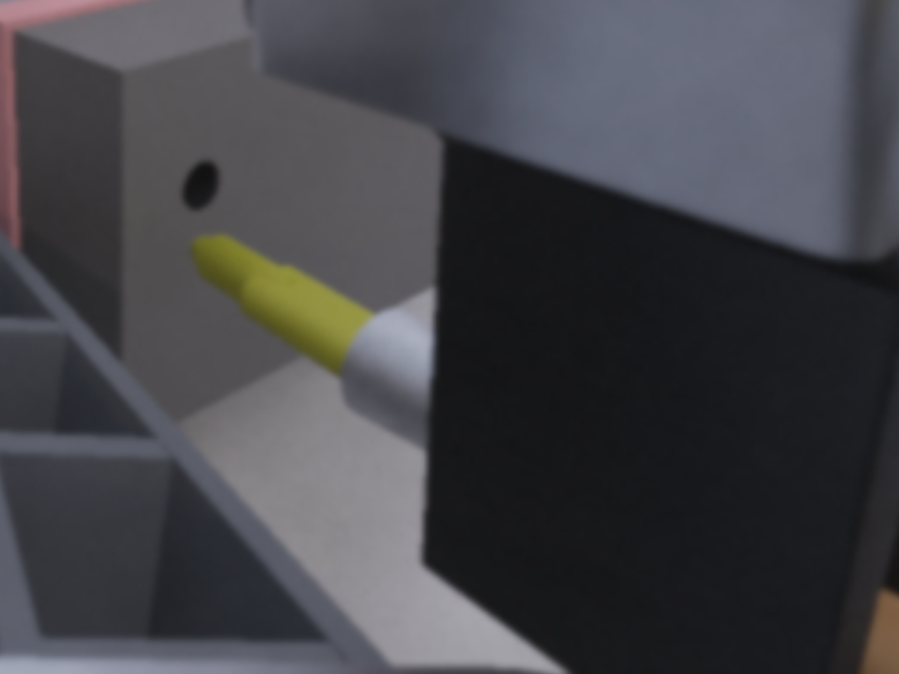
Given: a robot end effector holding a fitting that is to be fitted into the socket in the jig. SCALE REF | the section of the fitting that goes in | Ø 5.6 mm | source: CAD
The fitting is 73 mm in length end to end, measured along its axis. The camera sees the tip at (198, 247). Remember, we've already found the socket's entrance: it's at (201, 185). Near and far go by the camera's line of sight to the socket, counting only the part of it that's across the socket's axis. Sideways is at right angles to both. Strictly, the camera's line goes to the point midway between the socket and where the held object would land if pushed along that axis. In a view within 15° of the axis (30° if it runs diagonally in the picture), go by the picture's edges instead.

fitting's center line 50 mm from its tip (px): (668, 541)
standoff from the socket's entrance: 3 mm
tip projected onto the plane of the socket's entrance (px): (176, 235)
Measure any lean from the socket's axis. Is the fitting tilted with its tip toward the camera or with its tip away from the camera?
It's tilted 6° with its tip away from the camera.
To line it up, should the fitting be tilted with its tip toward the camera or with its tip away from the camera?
Tilt it 6° with its tip toward the camera.
